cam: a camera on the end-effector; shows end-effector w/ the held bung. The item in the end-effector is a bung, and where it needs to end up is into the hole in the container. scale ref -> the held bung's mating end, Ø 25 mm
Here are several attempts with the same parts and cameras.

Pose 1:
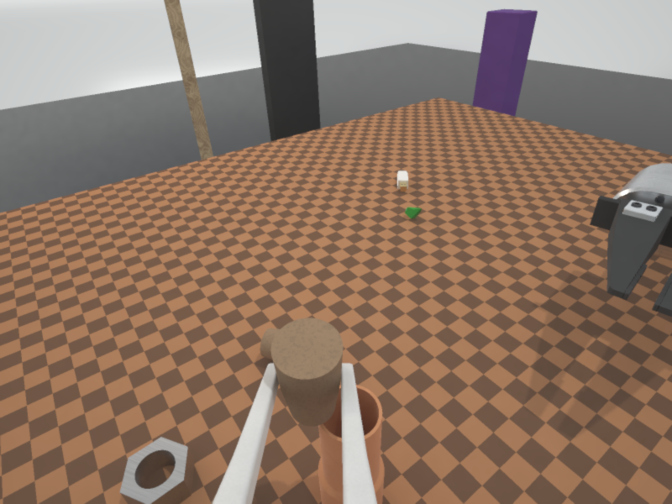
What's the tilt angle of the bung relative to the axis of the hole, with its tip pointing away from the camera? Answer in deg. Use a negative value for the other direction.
8

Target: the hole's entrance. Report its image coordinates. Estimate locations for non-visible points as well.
(349, 411)

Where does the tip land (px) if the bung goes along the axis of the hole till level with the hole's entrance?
(312, 405)

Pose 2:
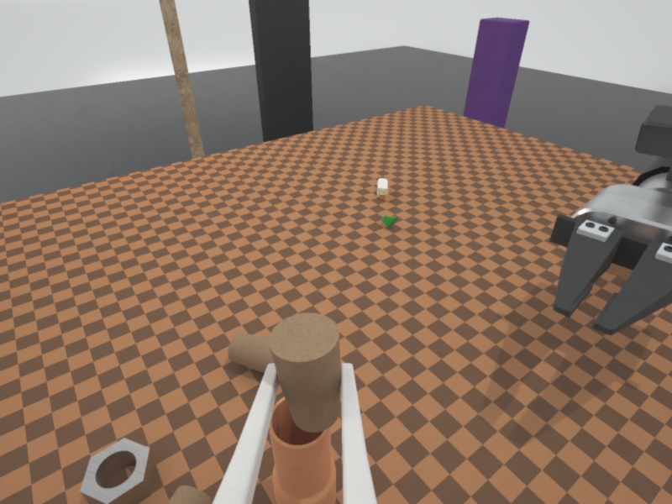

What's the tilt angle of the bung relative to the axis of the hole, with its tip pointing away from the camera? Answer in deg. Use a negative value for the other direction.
-4

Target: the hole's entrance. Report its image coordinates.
(299, 418)

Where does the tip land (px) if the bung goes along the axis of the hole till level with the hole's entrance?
(316, 427)

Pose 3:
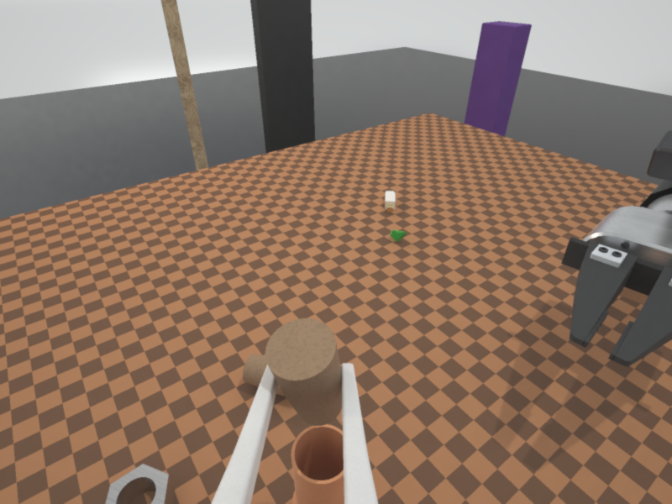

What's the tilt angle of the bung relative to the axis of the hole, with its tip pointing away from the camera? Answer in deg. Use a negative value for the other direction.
8

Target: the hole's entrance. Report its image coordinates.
(321, 452)

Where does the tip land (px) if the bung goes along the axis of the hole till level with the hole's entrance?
(321, 436)

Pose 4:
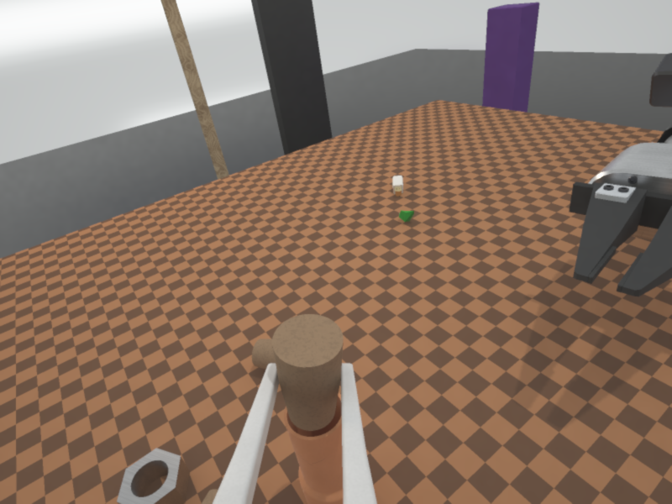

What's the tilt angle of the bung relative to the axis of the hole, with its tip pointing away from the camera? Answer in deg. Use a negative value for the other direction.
4

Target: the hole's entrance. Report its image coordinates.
(314, 410)

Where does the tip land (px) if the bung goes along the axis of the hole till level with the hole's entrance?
(314, 419)

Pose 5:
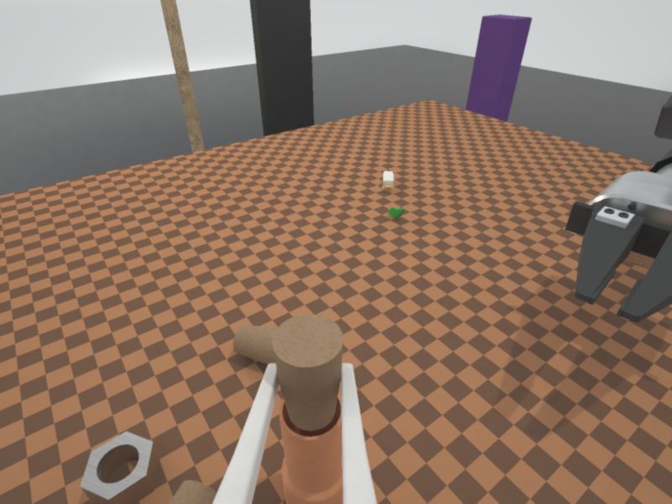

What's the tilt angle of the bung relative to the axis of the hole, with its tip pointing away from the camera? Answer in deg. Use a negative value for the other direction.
0

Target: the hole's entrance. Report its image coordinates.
(311, 408)

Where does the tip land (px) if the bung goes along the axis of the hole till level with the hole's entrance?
(311, 408)

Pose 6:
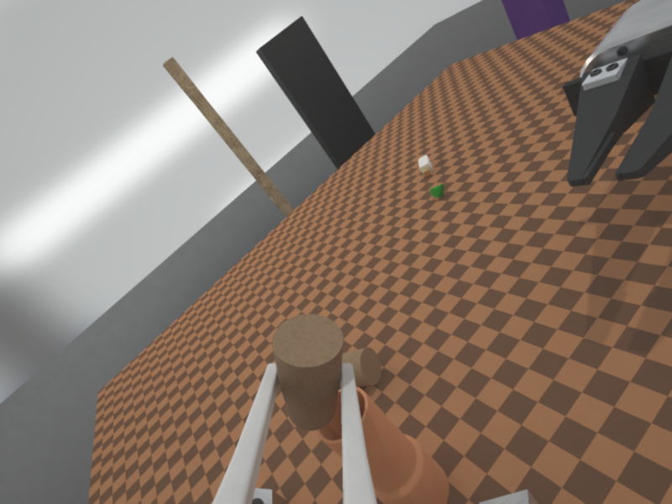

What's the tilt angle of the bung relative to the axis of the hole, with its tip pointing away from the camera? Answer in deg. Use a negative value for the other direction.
26

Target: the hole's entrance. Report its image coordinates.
(341, 413)

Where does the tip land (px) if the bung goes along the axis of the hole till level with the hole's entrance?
(331, 427)

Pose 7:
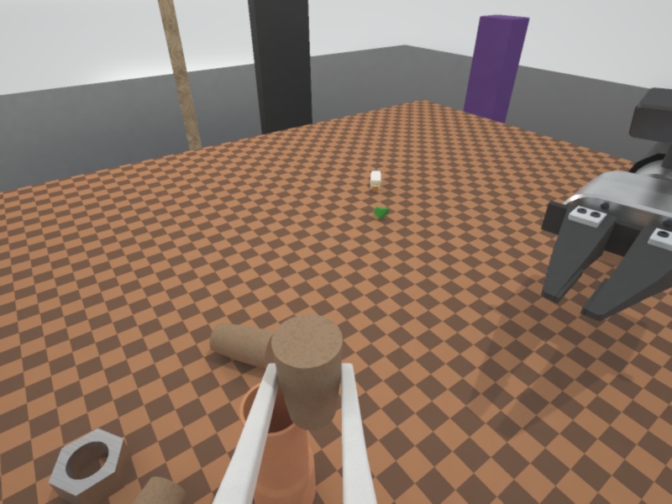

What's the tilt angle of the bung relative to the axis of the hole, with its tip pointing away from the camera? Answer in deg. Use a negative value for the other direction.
0

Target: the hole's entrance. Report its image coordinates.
(272, 405)

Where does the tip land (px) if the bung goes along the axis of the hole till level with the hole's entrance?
(312, 408)

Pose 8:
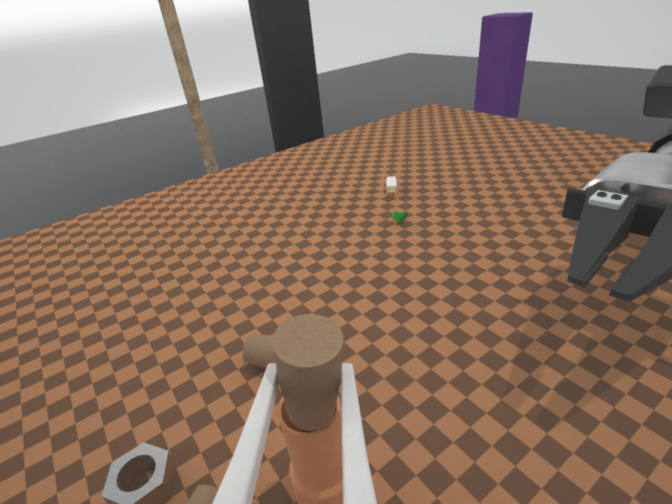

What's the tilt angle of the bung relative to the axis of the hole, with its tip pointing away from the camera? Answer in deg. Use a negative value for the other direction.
3

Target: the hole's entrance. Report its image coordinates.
(309, 406)

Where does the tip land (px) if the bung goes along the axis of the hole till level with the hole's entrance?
(313, 415)
